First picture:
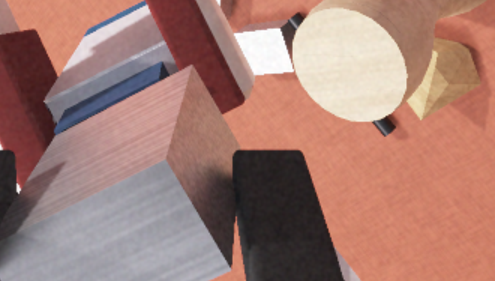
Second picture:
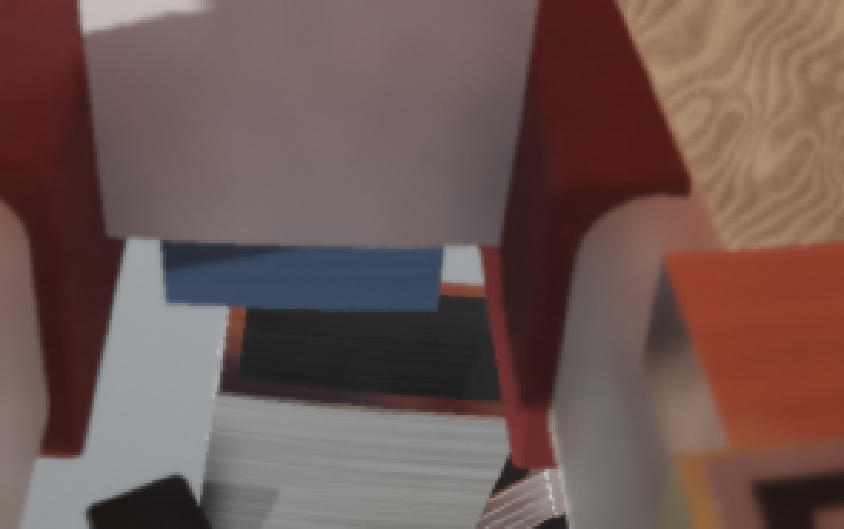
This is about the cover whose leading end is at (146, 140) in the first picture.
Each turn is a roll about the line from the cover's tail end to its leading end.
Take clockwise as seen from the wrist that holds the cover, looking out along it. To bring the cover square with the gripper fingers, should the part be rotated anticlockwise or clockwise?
Clockwise
